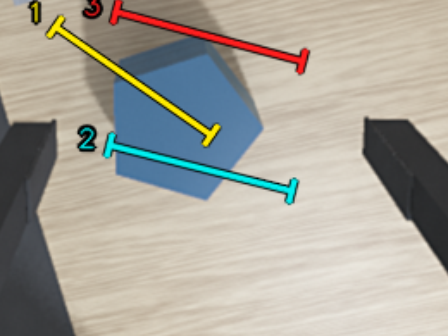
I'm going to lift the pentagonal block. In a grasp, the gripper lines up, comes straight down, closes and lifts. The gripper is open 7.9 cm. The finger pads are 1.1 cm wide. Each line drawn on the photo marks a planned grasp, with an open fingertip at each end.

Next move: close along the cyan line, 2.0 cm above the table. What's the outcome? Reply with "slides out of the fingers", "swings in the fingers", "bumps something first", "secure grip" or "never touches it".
secure grip
